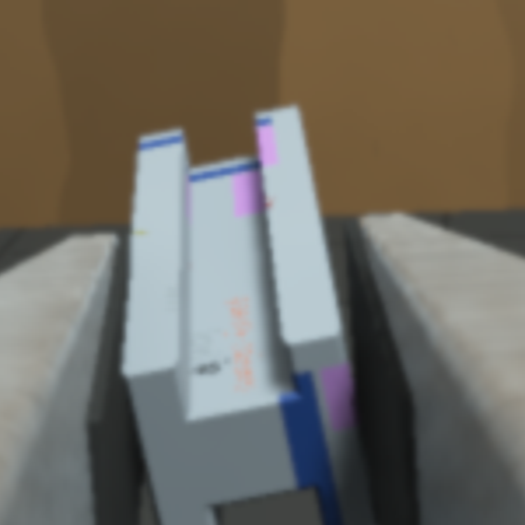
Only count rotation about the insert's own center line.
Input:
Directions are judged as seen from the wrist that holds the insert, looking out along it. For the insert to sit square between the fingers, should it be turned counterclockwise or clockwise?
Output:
clockwise
